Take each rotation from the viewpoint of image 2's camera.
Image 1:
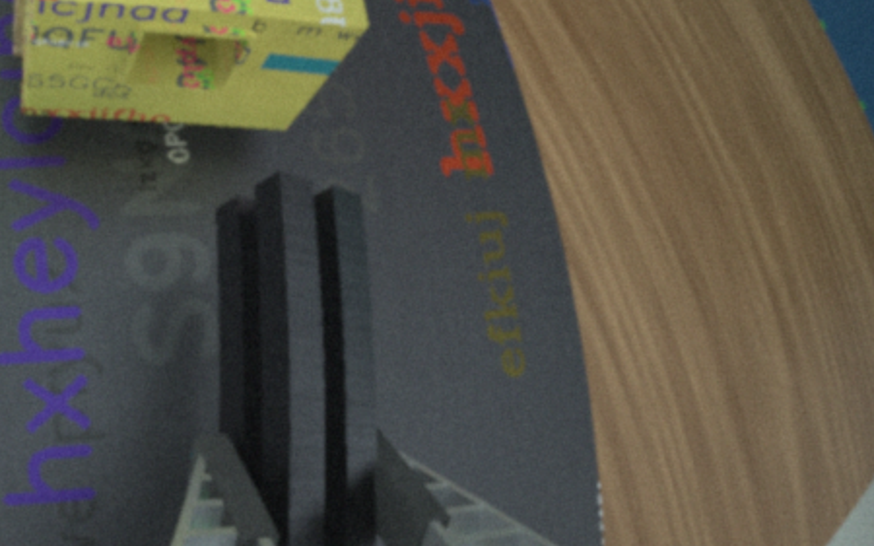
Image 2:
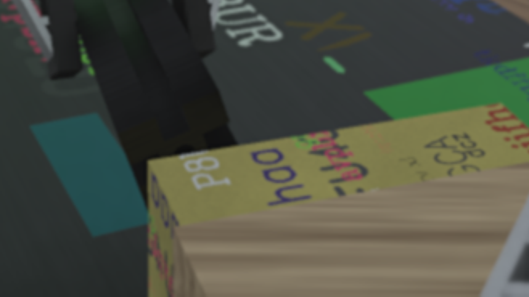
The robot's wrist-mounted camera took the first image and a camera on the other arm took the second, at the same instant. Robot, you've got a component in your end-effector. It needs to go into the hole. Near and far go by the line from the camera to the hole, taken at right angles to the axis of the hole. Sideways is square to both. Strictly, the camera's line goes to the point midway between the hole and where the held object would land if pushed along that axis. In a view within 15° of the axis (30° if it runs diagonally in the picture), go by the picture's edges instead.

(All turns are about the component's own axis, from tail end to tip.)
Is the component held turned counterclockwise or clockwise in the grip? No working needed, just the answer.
Counterclockwise

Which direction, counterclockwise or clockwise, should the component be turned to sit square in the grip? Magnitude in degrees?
Clockwise, 18°

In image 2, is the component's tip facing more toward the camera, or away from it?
Toward
